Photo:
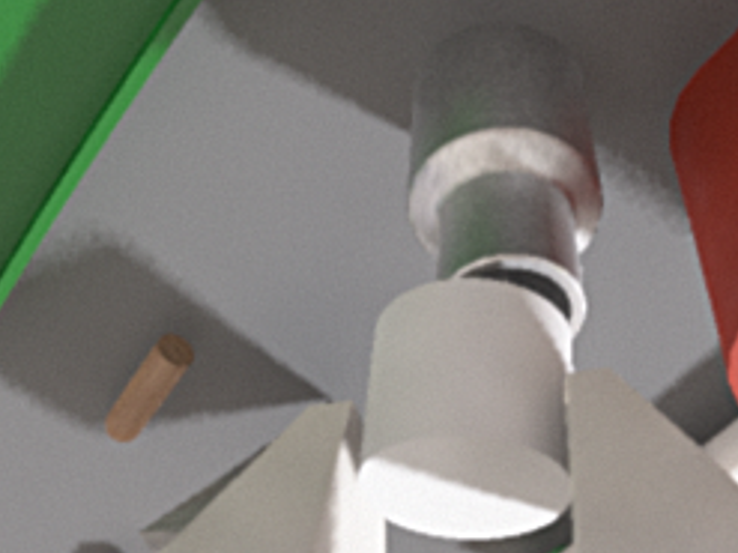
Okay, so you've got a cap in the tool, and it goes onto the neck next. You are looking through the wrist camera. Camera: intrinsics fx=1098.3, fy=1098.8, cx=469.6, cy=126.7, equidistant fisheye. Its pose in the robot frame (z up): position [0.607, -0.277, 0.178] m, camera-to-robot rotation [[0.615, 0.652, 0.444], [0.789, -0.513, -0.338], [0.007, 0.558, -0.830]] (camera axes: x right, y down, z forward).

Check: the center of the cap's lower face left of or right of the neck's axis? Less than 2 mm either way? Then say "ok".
left
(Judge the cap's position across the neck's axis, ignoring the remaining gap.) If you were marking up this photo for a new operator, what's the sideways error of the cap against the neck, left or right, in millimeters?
Left, 4.6 mm
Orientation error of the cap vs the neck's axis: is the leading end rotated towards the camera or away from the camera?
towards
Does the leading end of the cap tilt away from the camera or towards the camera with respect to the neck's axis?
towards
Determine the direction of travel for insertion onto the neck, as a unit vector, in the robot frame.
[0.00, 0.00, -1.00]
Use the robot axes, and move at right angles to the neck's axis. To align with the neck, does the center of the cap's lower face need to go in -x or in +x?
+x
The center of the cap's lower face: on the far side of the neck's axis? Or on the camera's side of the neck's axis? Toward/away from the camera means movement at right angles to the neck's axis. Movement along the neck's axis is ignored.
camera's side
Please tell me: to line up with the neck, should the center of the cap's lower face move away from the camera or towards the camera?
away
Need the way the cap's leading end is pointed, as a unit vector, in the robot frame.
[-0.09, 0.13, -0.99]
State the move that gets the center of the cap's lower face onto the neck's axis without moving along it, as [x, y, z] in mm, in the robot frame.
[3.7, 3.1, 0.0]
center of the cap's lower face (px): [473, 338]
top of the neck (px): [510, 313]
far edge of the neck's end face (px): [511, 365]
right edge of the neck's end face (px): [585, 310]
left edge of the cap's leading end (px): [376, 336]
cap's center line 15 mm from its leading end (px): [467, 446]
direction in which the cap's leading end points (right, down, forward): [0.04, -0.68, 0.74]
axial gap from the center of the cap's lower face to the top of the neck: 5.3 mm
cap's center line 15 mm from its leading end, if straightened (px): [474, 434]
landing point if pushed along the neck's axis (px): [472, 308]
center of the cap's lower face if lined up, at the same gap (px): [512, 344]
